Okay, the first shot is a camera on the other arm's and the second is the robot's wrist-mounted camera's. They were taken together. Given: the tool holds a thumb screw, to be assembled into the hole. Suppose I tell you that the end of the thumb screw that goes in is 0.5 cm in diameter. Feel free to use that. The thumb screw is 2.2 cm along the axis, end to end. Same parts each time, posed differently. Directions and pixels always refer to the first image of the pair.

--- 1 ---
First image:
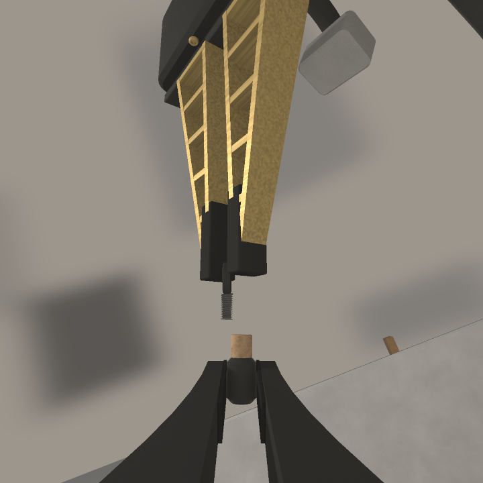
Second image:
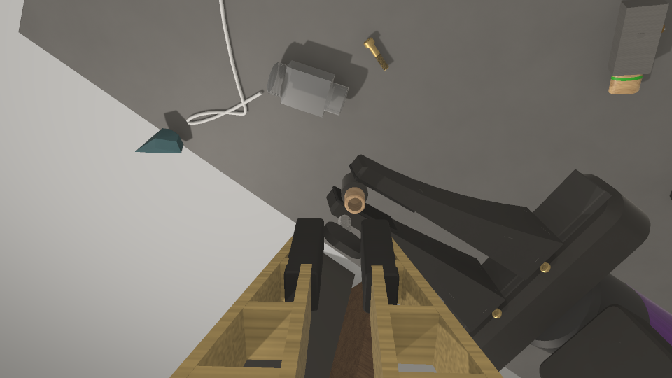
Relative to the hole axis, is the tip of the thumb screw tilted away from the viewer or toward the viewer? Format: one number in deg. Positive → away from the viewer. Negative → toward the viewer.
0
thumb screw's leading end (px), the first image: [226, 319]
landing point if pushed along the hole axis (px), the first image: [226, 334]

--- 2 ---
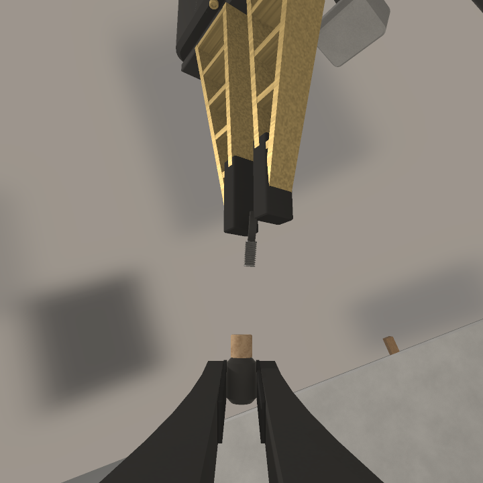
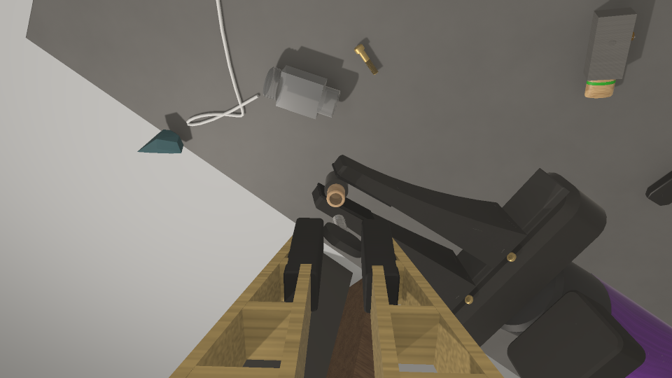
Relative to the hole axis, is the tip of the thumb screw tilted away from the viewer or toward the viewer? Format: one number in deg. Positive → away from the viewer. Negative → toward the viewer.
7
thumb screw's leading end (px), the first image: [249, 266]
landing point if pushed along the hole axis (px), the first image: [249, 334]

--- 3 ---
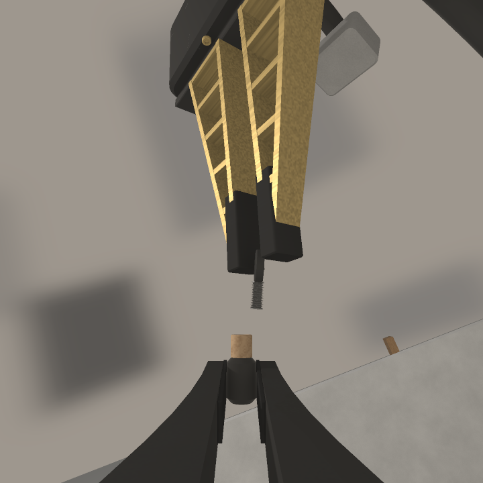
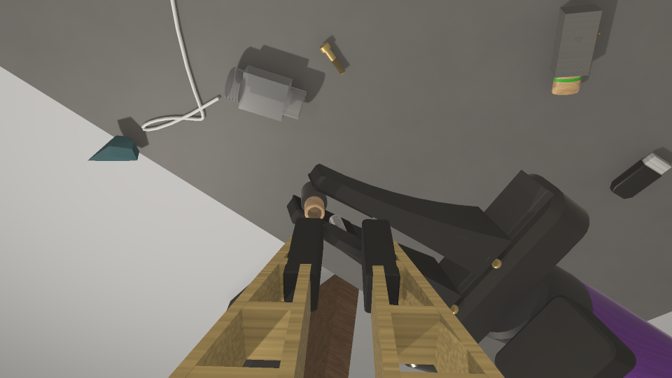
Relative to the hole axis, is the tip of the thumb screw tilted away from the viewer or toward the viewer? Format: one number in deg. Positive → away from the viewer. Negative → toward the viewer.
6
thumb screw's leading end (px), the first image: [256, 309]
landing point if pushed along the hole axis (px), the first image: [256, 334]

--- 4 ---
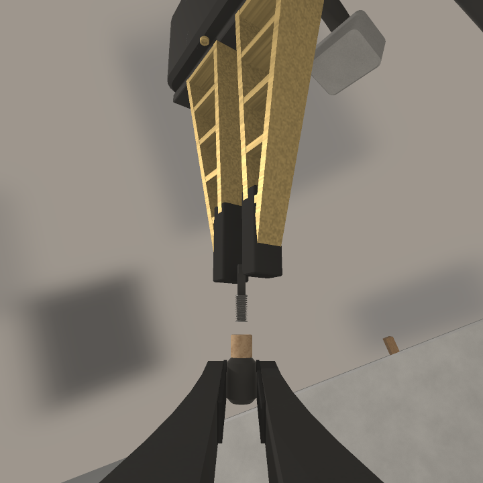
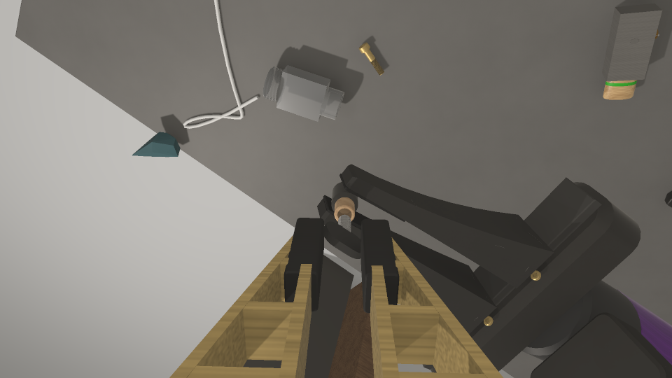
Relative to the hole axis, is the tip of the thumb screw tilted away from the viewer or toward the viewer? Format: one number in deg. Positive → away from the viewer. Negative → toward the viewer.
0
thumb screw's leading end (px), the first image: [241, 322]
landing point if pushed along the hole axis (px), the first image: [241, 334]

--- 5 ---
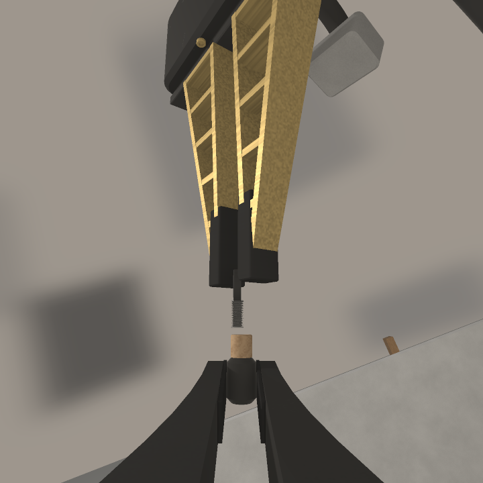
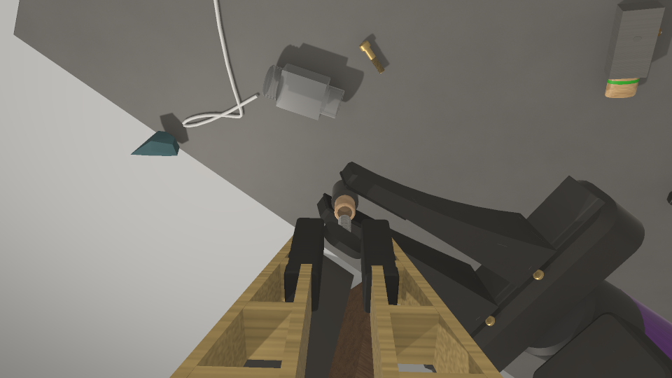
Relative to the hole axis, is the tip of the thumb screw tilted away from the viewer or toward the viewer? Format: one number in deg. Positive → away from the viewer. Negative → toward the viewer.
0
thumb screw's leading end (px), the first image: [237, 327]
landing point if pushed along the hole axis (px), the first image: [237, 334]
